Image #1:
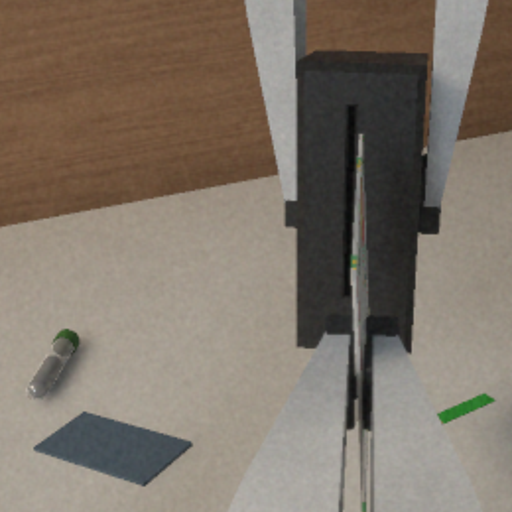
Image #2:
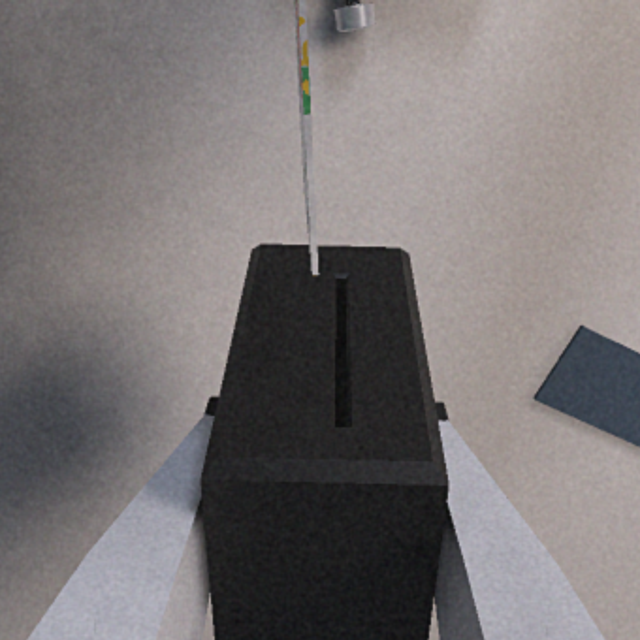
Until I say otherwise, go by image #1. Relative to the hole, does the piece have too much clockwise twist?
No.
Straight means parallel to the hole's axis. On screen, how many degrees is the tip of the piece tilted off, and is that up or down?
6°, up
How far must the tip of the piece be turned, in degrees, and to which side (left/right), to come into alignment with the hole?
3 degrees, right
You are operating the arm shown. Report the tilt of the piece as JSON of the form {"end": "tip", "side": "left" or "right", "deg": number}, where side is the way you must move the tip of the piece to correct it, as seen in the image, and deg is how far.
{"end": "tip", "side": "right", "deg": 3}
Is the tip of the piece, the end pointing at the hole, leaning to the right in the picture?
No
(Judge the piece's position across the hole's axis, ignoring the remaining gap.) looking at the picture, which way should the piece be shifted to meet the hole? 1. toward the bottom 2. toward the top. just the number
2
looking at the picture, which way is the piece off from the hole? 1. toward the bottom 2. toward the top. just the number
1
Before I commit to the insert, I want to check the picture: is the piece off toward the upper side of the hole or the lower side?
It's off toward the lower side in the picture.
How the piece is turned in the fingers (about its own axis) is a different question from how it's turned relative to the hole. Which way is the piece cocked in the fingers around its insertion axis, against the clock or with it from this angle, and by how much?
Against the clock, 3°
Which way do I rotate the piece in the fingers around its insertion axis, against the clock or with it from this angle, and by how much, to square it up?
With the clock, 3°
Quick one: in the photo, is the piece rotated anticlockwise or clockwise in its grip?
It's rotated anticlockwise in its grip.
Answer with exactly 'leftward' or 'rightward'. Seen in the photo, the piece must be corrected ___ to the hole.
leftward
